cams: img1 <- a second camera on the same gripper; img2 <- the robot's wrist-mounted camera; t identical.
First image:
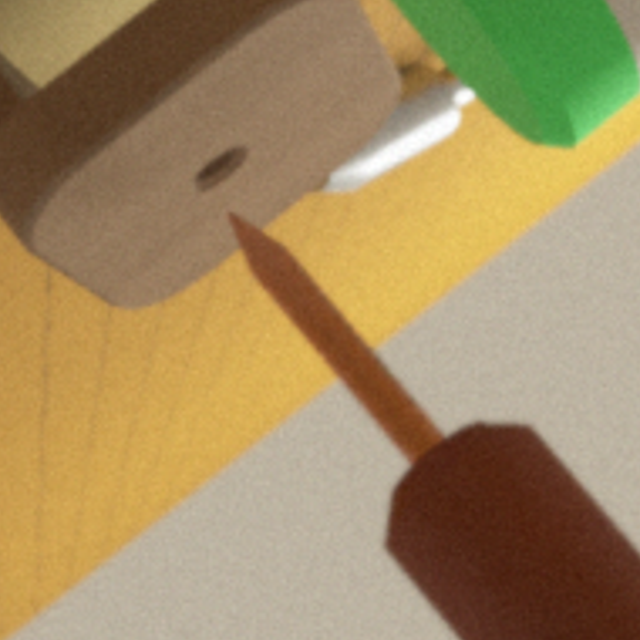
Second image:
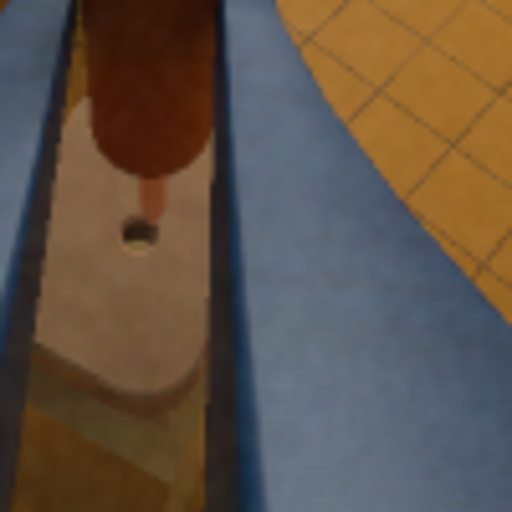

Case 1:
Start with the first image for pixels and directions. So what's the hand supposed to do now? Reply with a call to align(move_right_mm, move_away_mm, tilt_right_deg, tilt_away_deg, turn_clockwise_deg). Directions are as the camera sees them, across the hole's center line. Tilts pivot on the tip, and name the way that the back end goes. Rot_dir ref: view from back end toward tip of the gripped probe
align(1.2, -0.7, 0, 3, 0)
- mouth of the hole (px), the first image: [219, 169]
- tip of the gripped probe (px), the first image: [229, 213]
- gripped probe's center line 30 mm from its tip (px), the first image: [563, 612]
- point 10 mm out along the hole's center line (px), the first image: [327, 299]
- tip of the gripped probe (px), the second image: [153, 222]
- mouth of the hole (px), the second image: [138, 233]
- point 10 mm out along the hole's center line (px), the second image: [140, 183]
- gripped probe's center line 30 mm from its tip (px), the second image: [150, 67]
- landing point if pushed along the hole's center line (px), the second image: [152, 233]
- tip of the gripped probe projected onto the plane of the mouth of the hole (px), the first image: [206, 185]
